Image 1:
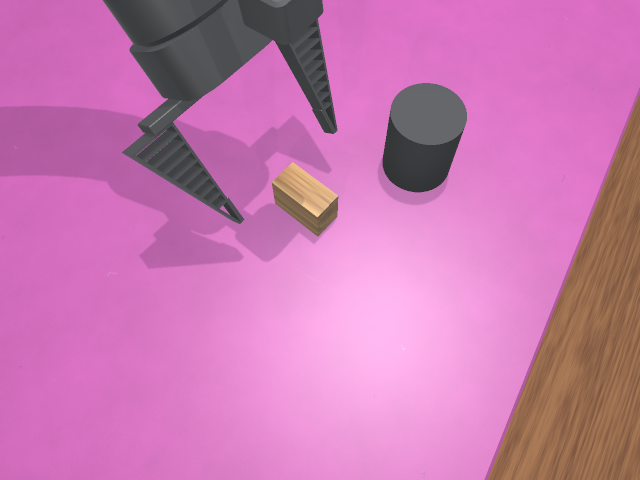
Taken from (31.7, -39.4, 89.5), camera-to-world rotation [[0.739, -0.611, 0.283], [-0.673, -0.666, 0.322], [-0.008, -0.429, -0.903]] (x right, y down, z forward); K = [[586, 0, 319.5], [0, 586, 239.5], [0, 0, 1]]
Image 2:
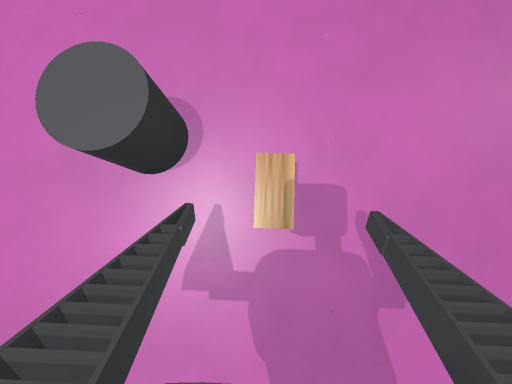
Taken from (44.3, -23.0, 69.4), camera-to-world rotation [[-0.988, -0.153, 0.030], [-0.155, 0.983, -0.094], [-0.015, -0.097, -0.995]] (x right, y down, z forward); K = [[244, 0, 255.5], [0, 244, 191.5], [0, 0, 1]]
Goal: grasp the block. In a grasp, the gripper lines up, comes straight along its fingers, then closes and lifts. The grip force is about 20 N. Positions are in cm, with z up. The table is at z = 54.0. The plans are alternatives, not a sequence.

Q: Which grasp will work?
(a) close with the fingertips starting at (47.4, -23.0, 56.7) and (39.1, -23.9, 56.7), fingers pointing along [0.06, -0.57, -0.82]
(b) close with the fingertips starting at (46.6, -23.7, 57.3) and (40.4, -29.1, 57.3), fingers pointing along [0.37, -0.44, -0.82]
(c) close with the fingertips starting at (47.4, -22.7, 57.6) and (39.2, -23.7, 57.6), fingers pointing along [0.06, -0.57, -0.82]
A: (a)

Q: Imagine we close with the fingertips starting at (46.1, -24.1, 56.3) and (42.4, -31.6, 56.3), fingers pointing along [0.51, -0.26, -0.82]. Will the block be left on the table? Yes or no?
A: Yes

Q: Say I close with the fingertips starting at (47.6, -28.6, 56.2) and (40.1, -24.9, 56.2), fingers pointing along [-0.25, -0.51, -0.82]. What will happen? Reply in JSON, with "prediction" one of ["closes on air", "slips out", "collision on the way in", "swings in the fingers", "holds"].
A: {"prediction": "collision on the way in"}
